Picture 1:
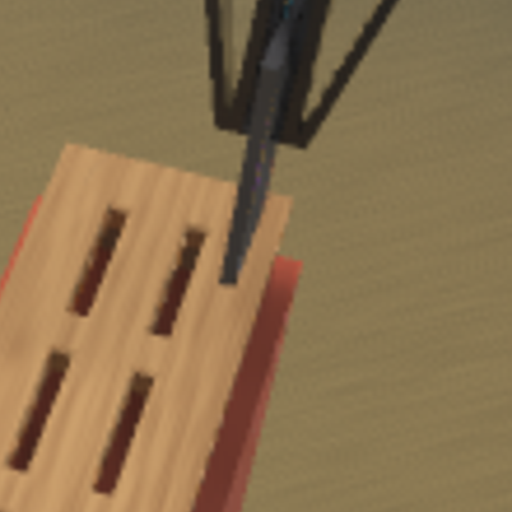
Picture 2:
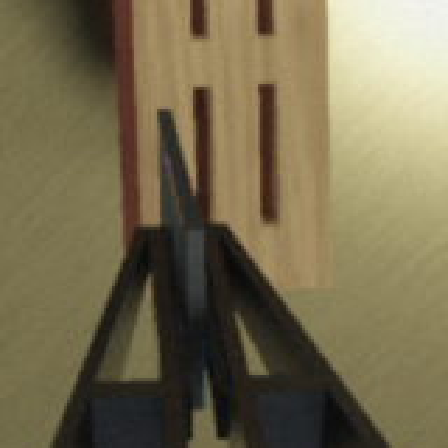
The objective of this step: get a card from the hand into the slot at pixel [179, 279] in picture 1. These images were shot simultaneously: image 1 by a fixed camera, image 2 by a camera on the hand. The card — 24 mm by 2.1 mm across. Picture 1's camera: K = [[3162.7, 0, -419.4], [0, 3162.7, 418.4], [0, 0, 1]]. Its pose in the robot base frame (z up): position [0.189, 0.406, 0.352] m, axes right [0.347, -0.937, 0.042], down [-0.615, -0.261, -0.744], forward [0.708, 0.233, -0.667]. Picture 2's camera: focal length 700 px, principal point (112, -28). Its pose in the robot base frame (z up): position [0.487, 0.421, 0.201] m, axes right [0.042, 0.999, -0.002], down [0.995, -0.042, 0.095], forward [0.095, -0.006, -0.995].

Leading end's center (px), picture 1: (242, 244)
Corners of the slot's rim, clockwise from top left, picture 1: (189, 225), (208, 229), (169, 336), (150, 331)
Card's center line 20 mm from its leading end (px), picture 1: (269, 110)
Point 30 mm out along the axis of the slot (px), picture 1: (219, 99)
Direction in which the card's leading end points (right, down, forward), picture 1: [-0.06, 0.83, 0.56]
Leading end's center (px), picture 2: (165, 178)
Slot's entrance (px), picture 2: (203, 158)
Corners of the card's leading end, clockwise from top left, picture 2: (156, 108), (170, 108), (173, 245), (160, 245)
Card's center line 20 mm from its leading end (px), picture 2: (182, 257)
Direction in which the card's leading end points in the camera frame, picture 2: [-0.04, -0.23, 0.97]
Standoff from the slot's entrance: 8.4 mm
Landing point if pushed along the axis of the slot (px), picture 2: (161, 159)
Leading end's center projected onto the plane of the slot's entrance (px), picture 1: (231, 292)

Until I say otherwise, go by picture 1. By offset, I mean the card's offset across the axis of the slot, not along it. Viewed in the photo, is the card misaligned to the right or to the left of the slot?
Right

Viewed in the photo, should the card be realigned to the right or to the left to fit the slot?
Left

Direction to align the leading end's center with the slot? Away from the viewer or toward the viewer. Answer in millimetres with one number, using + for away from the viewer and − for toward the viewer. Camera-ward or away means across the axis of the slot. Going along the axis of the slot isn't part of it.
+0.5

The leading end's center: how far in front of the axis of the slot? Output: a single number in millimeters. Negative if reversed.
+0.5

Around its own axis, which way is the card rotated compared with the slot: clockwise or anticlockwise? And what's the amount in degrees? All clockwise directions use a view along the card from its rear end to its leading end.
0°

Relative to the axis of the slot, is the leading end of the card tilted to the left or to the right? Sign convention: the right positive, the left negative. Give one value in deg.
+1

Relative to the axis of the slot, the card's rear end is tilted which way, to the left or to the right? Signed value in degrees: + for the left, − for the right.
+1

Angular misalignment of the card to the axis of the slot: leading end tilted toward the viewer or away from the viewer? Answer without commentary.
Toward

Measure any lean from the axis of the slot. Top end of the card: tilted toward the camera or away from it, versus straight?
Away

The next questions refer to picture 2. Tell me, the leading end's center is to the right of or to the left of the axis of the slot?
Left

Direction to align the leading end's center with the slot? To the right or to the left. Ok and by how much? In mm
6.9 mm right
